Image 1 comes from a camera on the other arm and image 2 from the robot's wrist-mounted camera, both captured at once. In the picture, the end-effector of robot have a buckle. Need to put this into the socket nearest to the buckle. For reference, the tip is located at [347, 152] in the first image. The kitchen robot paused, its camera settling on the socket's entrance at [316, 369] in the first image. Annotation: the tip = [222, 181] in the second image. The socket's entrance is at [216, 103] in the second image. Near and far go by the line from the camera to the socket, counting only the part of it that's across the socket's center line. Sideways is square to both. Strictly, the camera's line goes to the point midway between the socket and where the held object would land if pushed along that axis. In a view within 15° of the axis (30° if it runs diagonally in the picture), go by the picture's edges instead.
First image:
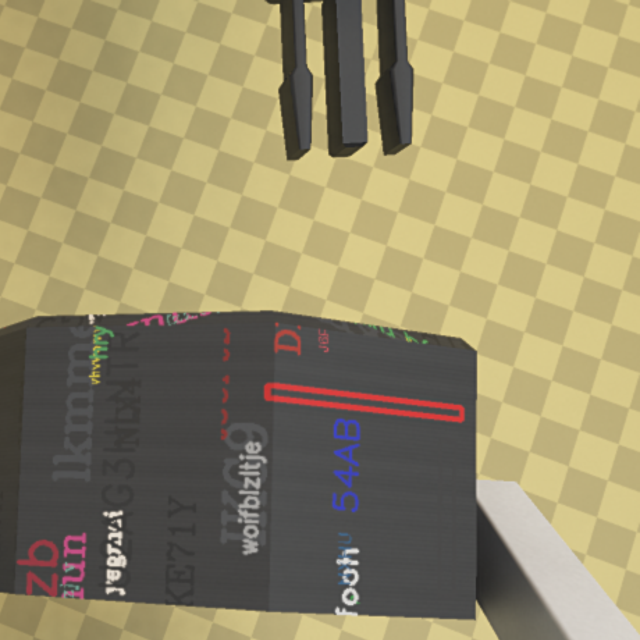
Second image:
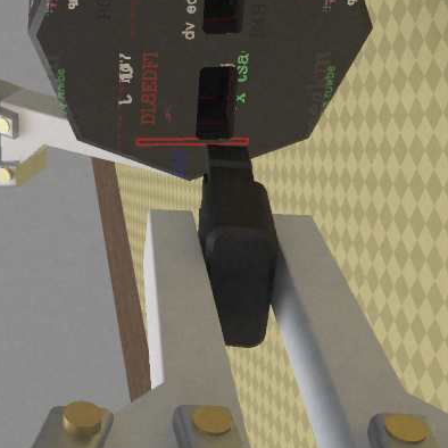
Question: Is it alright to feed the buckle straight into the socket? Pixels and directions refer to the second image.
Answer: Not yet. Swing the buckle's tail end 4° to the right and 7° away from the viewer, pivoting on its tip. Roll it 3° anticlockwise, as seen from its tail end. Shift the buckle 3.8 mm to the right and 1.6 mm toward the viewer. Then slide it straight in.
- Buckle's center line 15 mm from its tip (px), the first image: [342, 43]
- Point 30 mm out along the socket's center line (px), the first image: [320, 157]
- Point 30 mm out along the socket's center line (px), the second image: [239, 168]
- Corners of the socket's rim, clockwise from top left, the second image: [200, 67], [239, 66], [233, 139], [195, 140]
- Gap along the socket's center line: 29.9 mm
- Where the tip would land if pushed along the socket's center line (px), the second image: [202, 116]
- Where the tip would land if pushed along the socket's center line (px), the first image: [344, 367]
